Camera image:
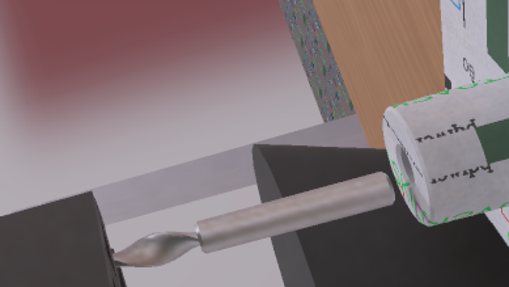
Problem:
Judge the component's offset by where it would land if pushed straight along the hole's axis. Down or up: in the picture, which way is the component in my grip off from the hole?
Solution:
down
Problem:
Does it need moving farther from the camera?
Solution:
No.
